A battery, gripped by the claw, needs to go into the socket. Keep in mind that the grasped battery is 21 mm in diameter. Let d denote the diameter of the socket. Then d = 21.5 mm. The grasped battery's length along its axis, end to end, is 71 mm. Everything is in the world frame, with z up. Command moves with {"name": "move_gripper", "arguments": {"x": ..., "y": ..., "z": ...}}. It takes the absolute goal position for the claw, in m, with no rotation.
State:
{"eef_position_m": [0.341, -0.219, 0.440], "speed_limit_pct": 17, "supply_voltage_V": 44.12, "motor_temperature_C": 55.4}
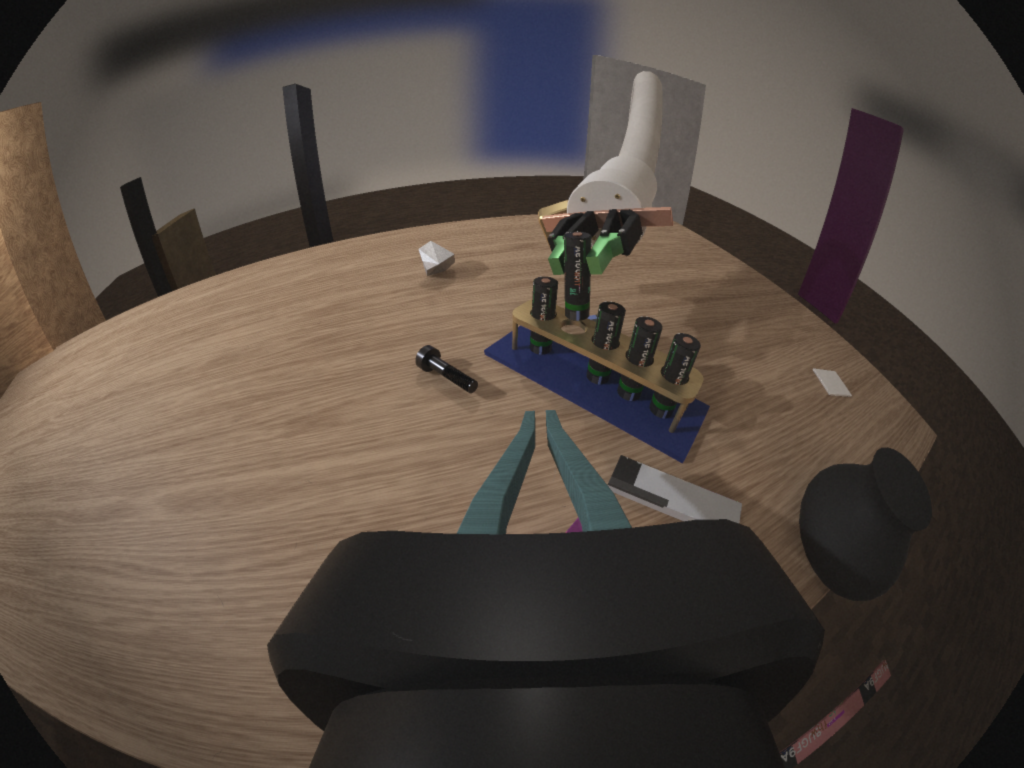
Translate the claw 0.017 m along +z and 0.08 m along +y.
{"name": "move_gripper", "arguments": {"x": 0.341, "y": -0.139, "z": 0.457}}
